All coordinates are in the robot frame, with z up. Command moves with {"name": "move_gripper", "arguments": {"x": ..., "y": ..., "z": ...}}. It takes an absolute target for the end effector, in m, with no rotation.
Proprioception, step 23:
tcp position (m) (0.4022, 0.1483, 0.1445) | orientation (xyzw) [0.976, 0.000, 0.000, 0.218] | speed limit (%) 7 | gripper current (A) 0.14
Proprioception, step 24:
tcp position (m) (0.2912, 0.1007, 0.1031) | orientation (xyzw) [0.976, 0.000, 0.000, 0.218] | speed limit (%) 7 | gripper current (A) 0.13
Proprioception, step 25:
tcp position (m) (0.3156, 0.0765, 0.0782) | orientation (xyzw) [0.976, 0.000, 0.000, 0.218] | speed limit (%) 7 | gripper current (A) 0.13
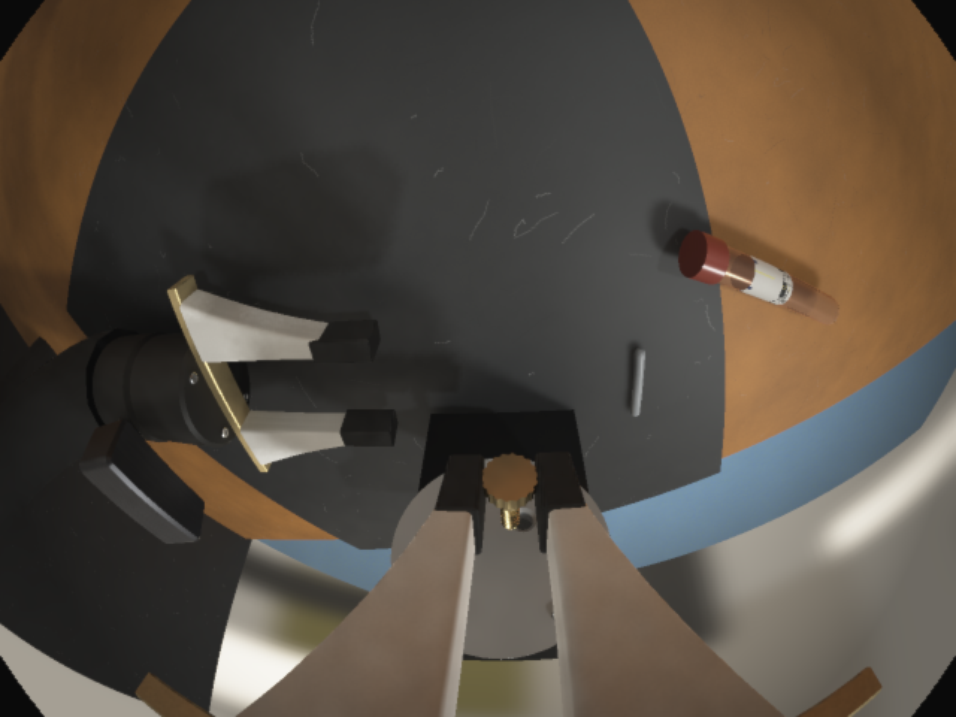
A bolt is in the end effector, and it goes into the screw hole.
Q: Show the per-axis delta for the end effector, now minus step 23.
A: (-0.0866, -0.0718, -0.0663)
